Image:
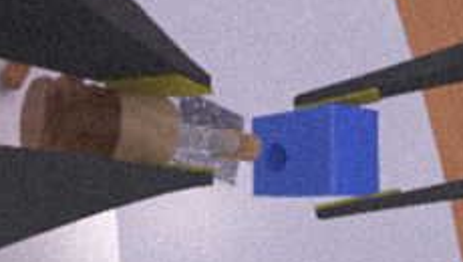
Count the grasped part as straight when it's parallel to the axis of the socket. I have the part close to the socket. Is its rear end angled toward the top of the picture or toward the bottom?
Top
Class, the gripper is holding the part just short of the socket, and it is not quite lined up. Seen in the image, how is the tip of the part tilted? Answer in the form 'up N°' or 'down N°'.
down 4°
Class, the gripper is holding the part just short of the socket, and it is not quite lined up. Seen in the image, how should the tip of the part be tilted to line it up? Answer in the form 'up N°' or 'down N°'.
up 4°
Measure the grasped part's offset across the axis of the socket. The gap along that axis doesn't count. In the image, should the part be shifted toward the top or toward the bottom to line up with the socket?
Toward the bottom
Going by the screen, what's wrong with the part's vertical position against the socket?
It's high
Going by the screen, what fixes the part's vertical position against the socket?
Bring it lower
